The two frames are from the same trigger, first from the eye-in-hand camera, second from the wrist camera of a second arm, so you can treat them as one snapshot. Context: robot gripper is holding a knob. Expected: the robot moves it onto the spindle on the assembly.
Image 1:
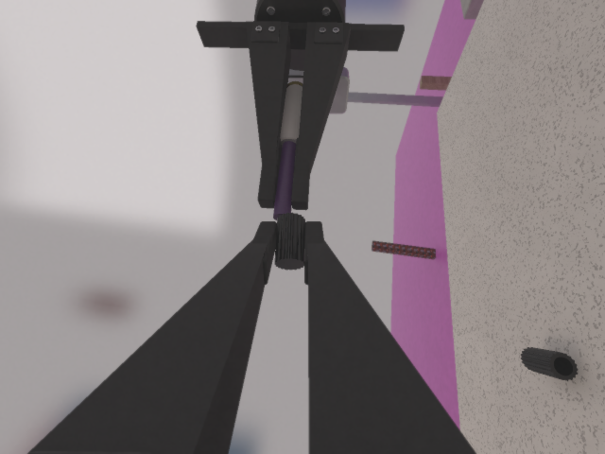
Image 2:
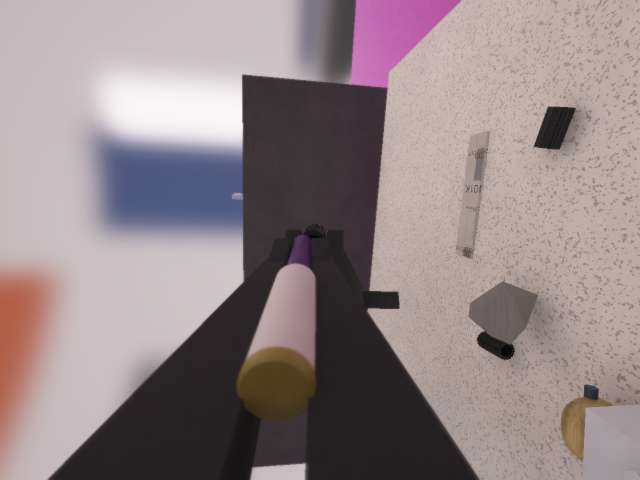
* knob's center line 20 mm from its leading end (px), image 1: (290,256)
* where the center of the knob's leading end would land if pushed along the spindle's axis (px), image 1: (291,218)
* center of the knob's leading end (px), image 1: (291,220)
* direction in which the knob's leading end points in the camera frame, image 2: [-0.06, 0.19, -0.98]
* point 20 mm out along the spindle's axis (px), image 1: (277,255)
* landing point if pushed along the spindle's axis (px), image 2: (313,244)
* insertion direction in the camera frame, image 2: [0.00, 0.26, -0.96]
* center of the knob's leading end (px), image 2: (313,244)
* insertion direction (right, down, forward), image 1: [0.07, -0.90, 0.44]
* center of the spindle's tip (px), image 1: (281,218)
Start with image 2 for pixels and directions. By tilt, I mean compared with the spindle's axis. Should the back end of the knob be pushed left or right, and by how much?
Left, 4°
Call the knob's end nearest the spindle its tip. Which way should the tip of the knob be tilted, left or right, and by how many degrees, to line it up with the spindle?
Right, 4 degrees
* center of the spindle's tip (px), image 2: (303,243)
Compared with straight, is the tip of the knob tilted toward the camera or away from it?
The tip is tilted 4° toward the camera.
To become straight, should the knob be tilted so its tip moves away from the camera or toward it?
It should be tilted so its tip moves away from the camera.
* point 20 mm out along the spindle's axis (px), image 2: (304,233)
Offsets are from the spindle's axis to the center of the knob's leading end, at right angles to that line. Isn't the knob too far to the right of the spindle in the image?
Yes
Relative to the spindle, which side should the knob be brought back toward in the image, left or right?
Left
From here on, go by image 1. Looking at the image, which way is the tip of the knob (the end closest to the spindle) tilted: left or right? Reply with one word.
left
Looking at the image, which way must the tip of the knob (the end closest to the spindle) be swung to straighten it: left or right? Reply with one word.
right
